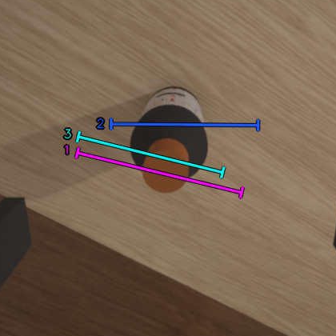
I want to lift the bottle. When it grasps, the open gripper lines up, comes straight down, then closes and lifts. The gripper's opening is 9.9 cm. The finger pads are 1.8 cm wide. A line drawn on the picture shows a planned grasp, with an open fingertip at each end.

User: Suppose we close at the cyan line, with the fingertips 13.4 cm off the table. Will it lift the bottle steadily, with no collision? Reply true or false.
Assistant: true
